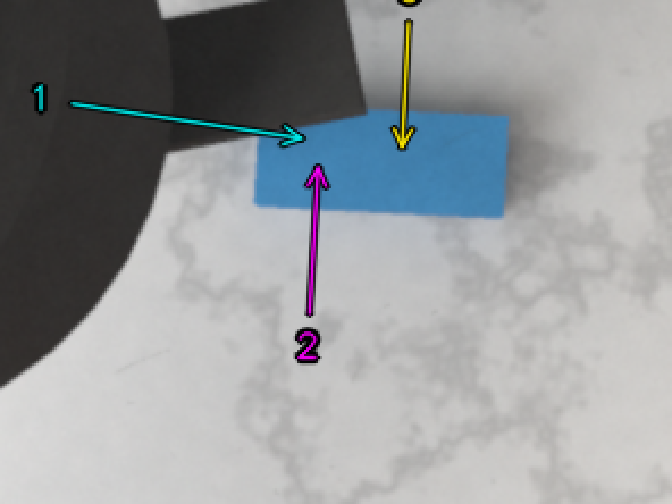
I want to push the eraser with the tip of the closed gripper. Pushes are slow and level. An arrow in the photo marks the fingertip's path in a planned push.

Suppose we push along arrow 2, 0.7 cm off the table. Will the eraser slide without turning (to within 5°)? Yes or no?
No
